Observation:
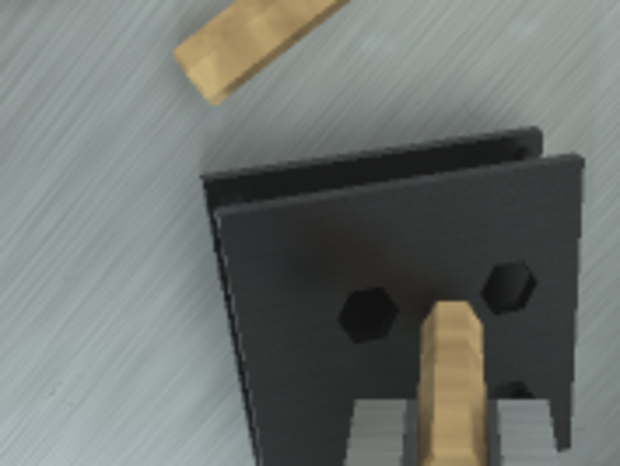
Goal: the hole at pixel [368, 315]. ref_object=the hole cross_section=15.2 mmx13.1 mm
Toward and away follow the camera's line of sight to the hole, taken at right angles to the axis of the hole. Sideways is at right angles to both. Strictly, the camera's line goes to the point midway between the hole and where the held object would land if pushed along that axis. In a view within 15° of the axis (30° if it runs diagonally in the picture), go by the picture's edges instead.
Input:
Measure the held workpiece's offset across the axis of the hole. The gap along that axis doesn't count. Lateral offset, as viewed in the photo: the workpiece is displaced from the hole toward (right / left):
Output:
Right
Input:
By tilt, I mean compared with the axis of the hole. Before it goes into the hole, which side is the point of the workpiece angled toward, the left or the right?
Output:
It's angled toward the right.
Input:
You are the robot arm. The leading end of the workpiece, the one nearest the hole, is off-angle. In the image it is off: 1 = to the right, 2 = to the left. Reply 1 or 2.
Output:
1
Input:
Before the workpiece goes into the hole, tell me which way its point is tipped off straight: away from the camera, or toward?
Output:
Away
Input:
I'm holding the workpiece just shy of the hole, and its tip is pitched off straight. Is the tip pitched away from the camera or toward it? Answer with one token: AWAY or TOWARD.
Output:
AWAY
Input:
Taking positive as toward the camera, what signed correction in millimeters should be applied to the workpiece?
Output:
+13.6 mm
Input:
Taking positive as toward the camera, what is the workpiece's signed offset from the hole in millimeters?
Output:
-13.6 mm
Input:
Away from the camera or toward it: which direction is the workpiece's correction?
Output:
Toward the camera.
